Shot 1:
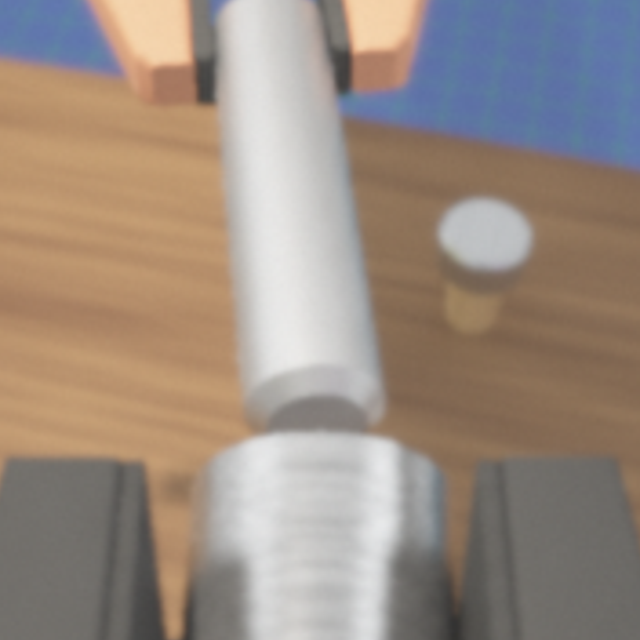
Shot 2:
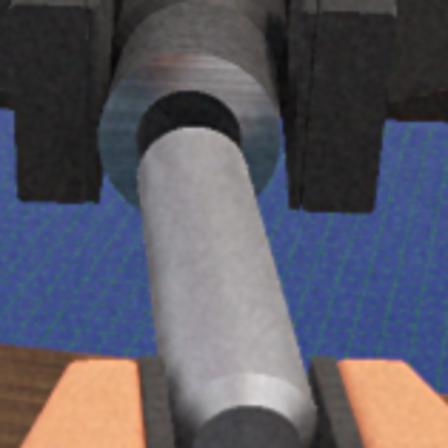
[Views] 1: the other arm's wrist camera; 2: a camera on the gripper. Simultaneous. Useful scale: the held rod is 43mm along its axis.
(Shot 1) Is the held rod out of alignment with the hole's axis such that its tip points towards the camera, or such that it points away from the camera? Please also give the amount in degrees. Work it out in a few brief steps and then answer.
Tip at [316, 425]
30 mm back along its center line: [280, 124]
If it were straight, that would be at [325, 103]
The difference has a component of 20.1 px away from the camera
At about 8.62 px/mm, that's 20.1 / 8.62 = 2.3 mm
Its tail end leans asin(2.3 / 30) = 4° that way, so its tip points towards the camera
Answer: Towards, 4°
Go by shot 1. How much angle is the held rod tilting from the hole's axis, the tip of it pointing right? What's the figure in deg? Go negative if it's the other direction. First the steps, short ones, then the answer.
Tip at [316, 425]
30 mm back along its center line: [280, 124]
If it were straight, that would be at [325, 103]
The difference has a component of 45.2 px left
At about 12.55 px/mm, that's 45.2 / 12.55 = 3.6 mm
Its tail end leans asin(3.6 / 30) = 7° that way, so its tip points right
Answer: 7
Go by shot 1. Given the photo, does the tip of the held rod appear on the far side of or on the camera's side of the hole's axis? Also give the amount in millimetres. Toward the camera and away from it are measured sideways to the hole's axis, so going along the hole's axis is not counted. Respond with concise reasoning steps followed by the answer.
Shot 1: tip at [316, 425], hole at [322, 500]
Shot 2: tip at [191, 171], hole at [188, 141]
Let g be the gap along the axis, d the offset away from shot 1's camera, and s the offset to the right in shot 1
s ≈ -0.5 mm
In shot 1 it looks 5.1 mm out along the axis: 0.87 g - 0.49 d = 5.1
In shot 2 it looks 2.7 mm out along the axis: 0.32 g + 0.94 d + 0.09 s = 2.7
Solving: g = 6.3 mm, d = 0.8 mm
Answer: Far side, 0.8 mm
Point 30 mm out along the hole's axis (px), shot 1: [330, 155]
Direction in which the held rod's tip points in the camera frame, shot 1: [0.10, 0.76, -0.64]
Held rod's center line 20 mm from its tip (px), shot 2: [212, 276]
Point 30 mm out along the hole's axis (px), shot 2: [172, 268]
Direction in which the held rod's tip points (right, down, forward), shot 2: [0.00, -0.44, 0.90]
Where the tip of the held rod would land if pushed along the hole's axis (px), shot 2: [193, 148]
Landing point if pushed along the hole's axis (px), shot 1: [314, 506]
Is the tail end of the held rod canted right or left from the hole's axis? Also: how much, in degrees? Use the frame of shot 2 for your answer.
Right, 7°
